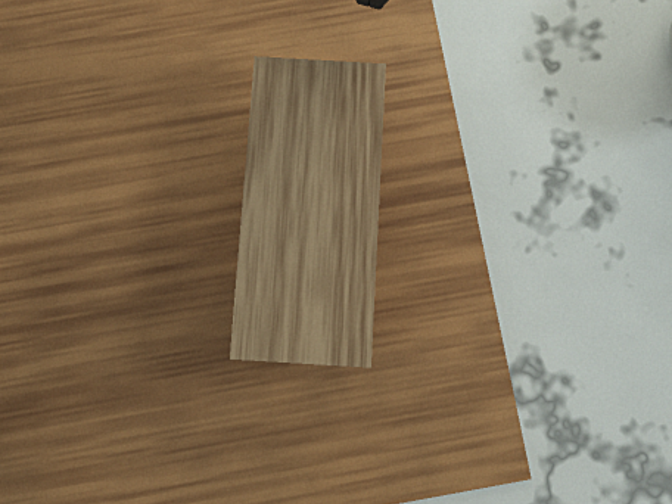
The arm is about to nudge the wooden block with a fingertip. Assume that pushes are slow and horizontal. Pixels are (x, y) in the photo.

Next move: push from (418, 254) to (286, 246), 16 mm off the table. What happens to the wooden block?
It slides, and turns clockwise by about 35° (seen from above).

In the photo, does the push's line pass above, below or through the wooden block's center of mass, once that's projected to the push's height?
Below it

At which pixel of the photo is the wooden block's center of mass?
(313, 215)
